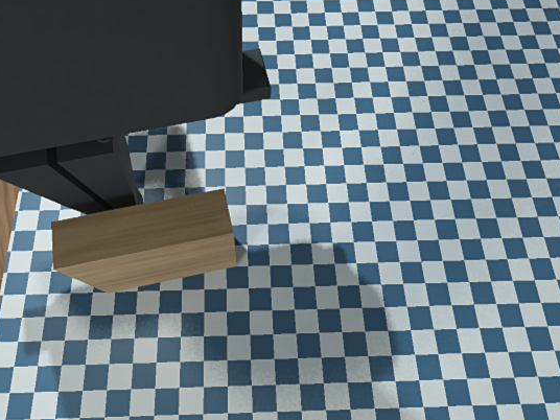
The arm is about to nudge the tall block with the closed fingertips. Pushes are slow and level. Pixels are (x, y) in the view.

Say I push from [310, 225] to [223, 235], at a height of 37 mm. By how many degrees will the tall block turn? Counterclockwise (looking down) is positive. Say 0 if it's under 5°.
0
